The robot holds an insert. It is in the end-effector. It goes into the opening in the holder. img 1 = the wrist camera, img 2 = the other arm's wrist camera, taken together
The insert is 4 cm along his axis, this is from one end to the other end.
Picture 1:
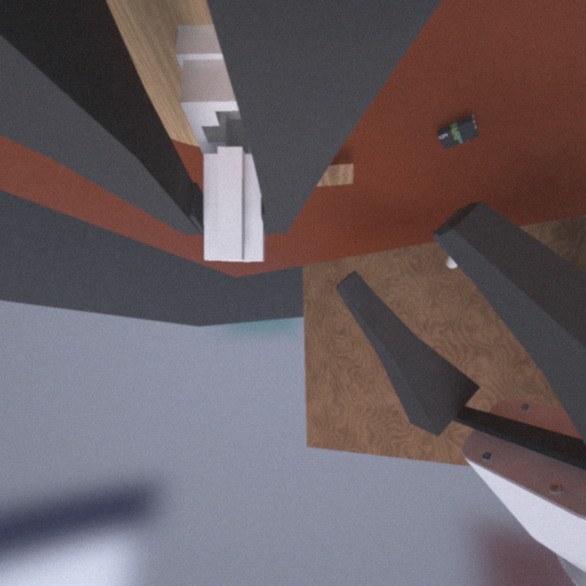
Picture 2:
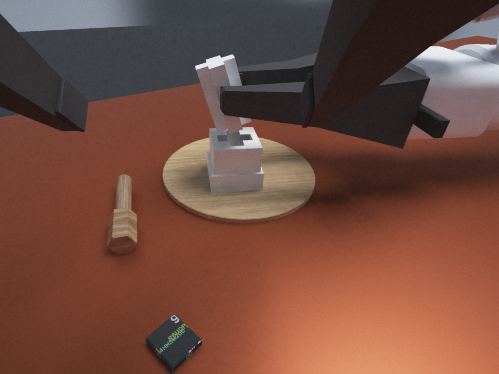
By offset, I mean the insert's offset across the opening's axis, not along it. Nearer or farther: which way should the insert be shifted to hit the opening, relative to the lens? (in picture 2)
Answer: Farther
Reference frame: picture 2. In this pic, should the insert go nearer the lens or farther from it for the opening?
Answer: Farther
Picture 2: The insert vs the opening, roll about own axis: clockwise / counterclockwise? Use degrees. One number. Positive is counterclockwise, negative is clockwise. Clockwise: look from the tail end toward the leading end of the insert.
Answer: 0
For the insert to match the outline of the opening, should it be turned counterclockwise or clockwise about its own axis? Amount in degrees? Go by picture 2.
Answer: 0 deg
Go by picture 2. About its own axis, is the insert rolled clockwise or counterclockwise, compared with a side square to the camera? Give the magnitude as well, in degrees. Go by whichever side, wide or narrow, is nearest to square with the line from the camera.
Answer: counterclockwise, 2 deg
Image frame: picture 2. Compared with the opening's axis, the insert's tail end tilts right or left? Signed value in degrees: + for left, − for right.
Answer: 17
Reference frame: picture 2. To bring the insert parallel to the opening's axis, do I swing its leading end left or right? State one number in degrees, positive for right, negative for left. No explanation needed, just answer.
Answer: -17
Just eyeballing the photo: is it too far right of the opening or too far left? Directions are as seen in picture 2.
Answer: It's too far left.
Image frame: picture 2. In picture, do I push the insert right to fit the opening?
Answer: Yes
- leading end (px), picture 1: (235, 158)
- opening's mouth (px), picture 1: (233, 134)
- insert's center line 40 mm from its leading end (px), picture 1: (235, 260)
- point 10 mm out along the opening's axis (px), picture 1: (233, 156)
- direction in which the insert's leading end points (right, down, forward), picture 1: [0.02, -1.00, -0.07]
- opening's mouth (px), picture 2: (234, 137)
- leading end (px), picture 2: (233, 124)
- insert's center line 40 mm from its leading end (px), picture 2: (214, 62)
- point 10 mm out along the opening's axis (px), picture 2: (235, 123)
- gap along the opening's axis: 10.0 mm
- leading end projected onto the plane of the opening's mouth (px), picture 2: (233, 138)
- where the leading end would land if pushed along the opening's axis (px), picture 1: (236, 136)
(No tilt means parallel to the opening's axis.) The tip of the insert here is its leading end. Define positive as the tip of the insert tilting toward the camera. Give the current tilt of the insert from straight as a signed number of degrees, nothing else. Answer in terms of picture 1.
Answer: 17
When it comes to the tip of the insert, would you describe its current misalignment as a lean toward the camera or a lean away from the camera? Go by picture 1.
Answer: Toward
